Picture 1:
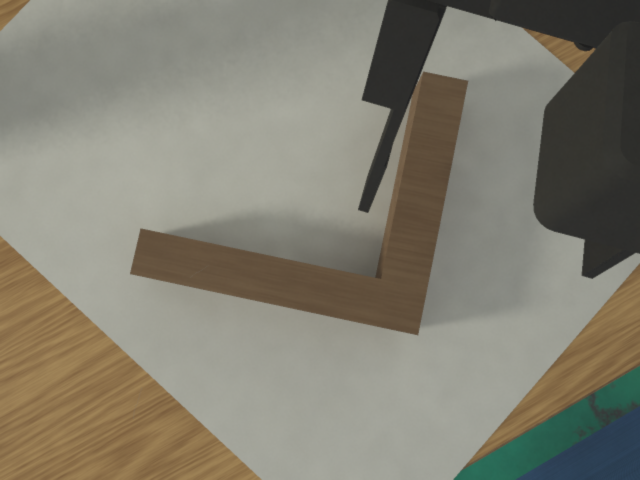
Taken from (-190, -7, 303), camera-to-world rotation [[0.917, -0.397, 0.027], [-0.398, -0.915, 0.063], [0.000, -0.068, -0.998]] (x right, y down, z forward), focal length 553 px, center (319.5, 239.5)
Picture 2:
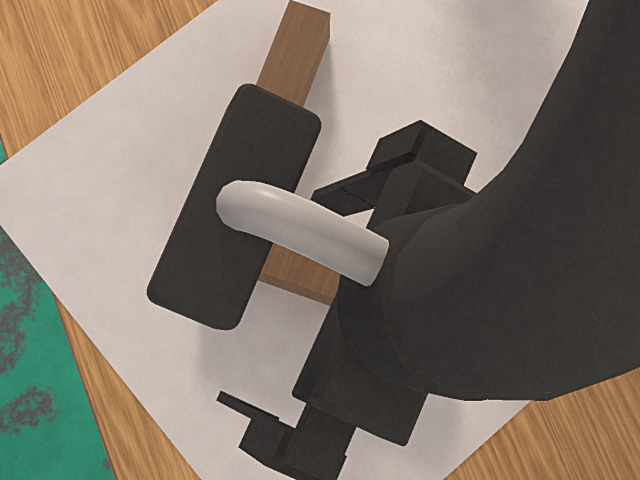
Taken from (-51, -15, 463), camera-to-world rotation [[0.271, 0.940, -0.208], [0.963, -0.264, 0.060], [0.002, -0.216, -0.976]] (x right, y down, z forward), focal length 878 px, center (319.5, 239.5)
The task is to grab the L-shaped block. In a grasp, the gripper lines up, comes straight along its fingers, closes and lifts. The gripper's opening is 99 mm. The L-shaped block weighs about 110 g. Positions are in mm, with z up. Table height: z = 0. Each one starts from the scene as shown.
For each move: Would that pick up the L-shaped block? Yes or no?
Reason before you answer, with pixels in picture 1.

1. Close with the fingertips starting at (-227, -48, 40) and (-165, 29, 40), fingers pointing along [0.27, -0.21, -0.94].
Open fingertips: (280, 388) and (336, 186)
Their height above the table: 40 mm
Way in: clear.
Between the pads: nothing. They close 6 mm short of it.
Answer: No

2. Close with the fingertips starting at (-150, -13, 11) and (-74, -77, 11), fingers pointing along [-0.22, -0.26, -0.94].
Open fingertips: (393, 257) and (574, 311)
Their height above the table: 11 mm
Way in: a finger hits the L-shaped block at (407, 224).
Answer: No

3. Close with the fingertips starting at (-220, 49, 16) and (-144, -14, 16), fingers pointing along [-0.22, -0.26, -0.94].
Open fingertips: (224, 201) and (405, 254)
Their height above the table: 16 mm
Way in: a finger hits the L-shaped block at (420, 224).
Answer: No

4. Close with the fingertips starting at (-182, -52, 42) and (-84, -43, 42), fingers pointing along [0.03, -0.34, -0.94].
Open fingertips: (372, 359) and (556, 257)
Their height above the table: 42 mm
Way in: clear.
Between the pads: nothing. They close 9 mm short of it.
Answer: No
